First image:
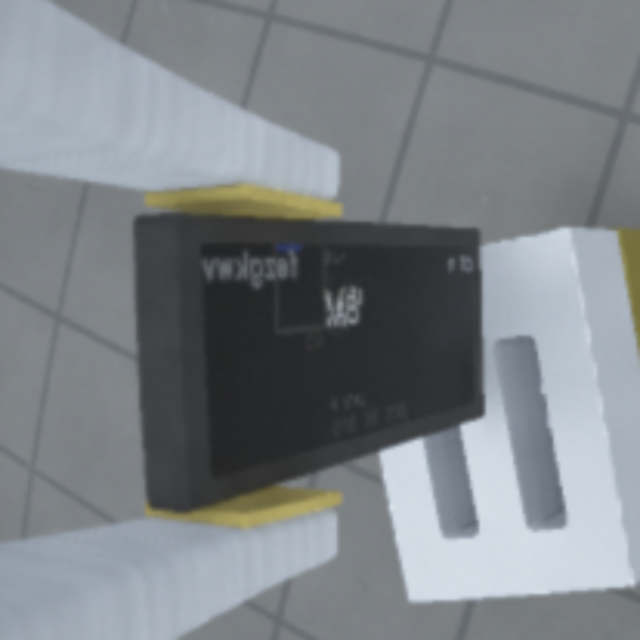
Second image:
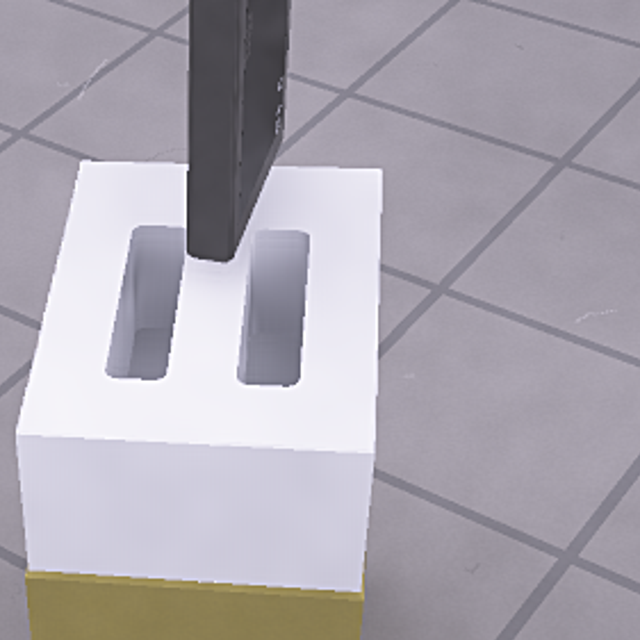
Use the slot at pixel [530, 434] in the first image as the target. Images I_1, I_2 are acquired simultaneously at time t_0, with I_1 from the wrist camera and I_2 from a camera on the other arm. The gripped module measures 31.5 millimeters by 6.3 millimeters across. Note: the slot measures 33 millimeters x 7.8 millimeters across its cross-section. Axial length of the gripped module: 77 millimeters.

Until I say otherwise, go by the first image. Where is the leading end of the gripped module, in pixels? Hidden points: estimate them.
(468, 323)
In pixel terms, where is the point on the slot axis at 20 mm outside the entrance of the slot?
(478, 455)
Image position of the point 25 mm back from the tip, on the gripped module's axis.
(394, 333)
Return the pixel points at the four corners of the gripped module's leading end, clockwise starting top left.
(454, 235), (478, 234), (482, 411), (459, 411)
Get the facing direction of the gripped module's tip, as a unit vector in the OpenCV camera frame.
[0.33, -0.06, 0.94]
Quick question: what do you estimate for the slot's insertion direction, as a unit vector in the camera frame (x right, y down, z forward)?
[0.34, -0.06, 0.94]
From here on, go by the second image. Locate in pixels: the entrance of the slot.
(274, 303)
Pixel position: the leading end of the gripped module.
(236, 199)
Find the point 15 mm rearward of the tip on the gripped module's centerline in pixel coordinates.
(240, 102)
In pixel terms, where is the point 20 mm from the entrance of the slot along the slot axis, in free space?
(280, 171)
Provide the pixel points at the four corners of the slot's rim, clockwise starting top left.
(252, 228), (310, 230), (299, 387), (235, 384)
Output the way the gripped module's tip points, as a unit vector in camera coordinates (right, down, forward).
[0.06, 0.70, 0.71]
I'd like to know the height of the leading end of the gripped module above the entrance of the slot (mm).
2.4
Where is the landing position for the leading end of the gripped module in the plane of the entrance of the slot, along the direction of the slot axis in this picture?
(236, 213)
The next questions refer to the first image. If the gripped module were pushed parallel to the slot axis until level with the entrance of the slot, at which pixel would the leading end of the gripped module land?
(474, 322)
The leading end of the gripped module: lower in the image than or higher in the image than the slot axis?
higher
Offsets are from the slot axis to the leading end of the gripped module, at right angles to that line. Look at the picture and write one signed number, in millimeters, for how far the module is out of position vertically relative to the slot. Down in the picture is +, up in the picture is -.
-20.4 mm
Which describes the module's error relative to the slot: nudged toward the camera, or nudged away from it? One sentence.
It's nudged away from the camera.
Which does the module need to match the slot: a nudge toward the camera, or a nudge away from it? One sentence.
It needs a nudge toward the camera.
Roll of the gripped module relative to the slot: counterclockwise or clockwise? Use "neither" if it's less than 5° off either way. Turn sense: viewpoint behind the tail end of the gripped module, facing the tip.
clockwise
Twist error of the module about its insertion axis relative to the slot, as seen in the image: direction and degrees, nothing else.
clockwise 9.6°
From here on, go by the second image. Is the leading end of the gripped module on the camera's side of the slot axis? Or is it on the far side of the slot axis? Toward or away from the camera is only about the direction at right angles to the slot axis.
far side
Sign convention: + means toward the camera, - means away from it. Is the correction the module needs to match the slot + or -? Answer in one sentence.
The correction is +.
